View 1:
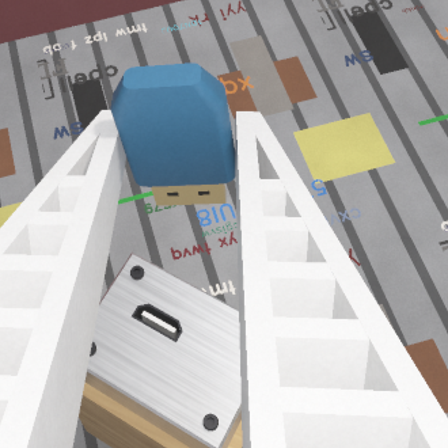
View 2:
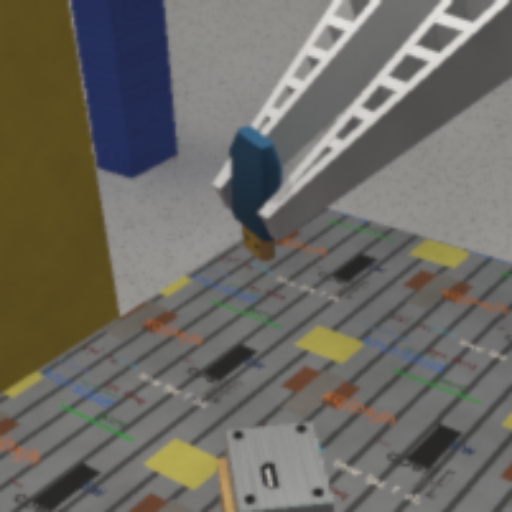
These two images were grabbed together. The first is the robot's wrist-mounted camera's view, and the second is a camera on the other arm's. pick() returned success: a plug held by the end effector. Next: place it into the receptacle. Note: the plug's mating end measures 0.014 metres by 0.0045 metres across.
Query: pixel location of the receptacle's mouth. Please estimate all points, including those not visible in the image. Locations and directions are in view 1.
[158, 320]
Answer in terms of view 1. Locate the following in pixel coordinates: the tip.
[191, 195]
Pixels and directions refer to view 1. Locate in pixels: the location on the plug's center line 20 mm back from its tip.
[177, 136]
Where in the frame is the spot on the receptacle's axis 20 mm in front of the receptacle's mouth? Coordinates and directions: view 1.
[154, 295]
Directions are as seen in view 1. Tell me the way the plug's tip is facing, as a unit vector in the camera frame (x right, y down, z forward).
[0.17, 0.64, 0.75]
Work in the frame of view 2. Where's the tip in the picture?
[257, 250]
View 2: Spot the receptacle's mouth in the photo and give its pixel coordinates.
[269, 475]
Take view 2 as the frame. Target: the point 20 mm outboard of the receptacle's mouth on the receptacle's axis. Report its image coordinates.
[268, 435]
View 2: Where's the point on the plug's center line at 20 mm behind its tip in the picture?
[256, 192]
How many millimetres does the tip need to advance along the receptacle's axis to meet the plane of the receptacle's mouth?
86.7 mm
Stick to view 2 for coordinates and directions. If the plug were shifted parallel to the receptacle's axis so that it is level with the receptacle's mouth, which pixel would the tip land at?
[261, 456]
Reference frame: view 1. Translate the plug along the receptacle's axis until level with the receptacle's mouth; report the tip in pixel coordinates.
[197, 336]
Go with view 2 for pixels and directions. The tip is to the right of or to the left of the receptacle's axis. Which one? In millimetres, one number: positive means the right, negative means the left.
-3.1
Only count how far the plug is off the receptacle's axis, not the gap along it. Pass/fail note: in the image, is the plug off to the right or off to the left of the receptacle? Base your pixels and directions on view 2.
Off to the left
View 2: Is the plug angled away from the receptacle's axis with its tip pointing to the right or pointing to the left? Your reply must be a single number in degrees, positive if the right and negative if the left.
0
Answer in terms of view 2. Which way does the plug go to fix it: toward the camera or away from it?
Toward the camera, 12.1 mm.
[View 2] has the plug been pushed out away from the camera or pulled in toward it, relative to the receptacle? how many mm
pushed out away from the camera, 12.1 mm
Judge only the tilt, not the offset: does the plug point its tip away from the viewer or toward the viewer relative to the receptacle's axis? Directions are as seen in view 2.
away
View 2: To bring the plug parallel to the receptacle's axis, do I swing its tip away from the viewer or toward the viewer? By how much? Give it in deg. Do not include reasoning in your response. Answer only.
8° toward
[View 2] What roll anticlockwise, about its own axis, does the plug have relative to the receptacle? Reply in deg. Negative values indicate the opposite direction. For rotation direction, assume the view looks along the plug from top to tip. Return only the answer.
28
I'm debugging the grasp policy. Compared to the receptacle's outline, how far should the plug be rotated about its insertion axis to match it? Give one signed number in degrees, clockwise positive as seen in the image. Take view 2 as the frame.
28°
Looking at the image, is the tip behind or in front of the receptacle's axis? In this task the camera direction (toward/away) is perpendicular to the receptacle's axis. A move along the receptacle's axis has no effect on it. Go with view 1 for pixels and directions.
in front
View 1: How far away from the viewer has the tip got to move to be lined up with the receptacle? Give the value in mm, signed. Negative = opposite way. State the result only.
5.9
